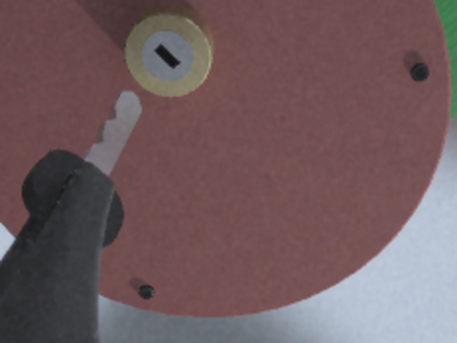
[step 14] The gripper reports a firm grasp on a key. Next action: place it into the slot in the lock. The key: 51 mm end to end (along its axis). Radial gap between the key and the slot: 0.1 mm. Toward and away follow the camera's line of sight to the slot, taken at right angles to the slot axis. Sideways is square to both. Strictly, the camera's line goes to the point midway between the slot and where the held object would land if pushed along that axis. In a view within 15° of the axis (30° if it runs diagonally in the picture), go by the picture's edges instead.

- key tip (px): [132, 97]
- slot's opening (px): [167, 56]
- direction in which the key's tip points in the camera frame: [0.13, -0.57, 0.81]
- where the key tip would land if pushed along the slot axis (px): [139, 81]
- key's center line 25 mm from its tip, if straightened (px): [110, 145]
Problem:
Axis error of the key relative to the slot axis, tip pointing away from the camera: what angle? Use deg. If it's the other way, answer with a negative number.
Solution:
-7
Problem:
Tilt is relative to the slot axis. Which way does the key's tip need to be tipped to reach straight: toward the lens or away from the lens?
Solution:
Away from the lens, by 7°.
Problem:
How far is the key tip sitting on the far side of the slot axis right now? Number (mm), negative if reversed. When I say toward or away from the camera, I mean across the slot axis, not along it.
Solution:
8.4
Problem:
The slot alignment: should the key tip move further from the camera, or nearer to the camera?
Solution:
nearer
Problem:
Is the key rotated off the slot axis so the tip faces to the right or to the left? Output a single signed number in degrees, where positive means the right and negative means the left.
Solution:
3
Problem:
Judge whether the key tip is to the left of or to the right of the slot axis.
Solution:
left
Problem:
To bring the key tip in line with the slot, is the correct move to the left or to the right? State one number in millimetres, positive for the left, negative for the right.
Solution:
-3.7
